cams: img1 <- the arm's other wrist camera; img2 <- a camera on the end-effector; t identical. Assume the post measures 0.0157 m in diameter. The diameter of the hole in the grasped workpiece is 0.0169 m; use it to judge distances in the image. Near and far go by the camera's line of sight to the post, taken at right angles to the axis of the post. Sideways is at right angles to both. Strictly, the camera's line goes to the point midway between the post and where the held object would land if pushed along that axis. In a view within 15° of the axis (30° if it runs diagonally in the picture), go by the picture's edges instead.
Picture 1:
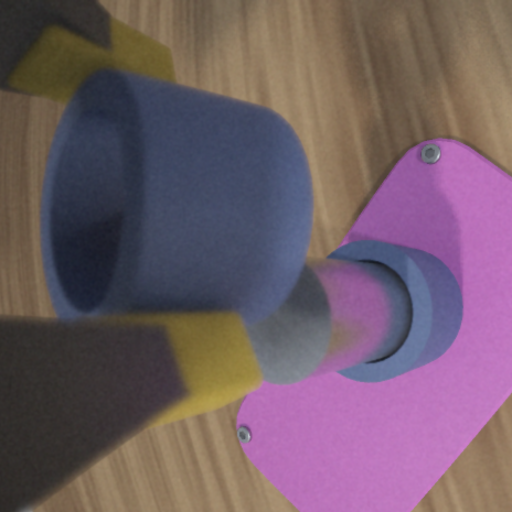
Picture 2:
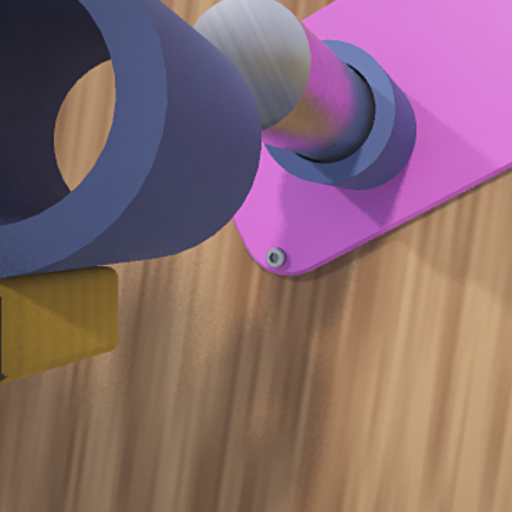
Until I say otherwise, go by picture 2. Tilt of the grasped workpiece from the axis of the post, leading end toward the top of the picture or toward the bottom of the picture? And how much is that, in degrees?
down, 4°
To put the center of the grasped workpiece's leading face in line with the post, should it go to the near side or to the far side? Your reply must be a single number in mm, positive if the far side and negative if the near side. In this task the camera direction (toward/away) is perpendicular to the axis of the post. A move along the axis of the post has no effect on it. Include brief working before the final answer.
Picture 2: leading end at (142, 140), post at (244, 64)
Picture 1: leading end at (234, 214), post at (276, 319)
Let g be the gap along the axis, d the offset away from picture 2's camera, and s the offset downward in picture 2
s ≈ 11.3 mm
In picture 2 it looks 4.6 mm out along the axis: 0.56 g + 0.82 d - 0.13 s = 4.6
In picture 1 it looks 3.8 mm out along the axis: 0.6 g - 0.8 d - 0.03 s = 3.8
Solving: g = 8.8 mm, d = 1.4 mm
Answer: -1.4
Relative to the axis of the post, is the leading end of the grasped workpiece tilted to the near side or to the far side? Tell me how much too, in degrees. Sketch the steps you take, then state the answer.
Leading end at (142, 140)
10 mm back along its center line: (68, 118)
If it were straight, that would be at (46, 119)
The difference has a component of 18.2 px to the near side
At about 11.45 px/mm, that's 18.2 / 11.45 = 1.6 mm
Its tail end leans asin(1.6 / 10) = 9° that way, so its leading end points to the far side
Answer: far side, 9°
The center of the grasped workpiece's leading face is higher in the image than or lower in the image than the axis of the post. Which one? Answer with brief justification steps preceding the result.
Leading end at (142, 140), post at (244, 64)
Gap along the axis ≈ 8.9 mm
Pushed straight on, it lands at (199, 153)
Its miss has a component of 99.4 px toward the bottom of the picture
Scale that way ≈ 8.76 px/mm
Offset = 99.4 / 8.76 = 11.3 mm
Answer: lower
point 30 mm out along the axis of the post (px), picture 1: (54, 339)
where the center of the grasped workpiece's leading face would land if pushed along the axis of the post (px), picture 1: (282, 223)
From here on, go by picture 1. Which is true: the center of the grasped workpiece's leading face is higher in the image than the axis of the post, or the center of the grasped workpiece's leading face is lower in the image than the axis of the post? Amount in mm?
higher, 11.4 mm
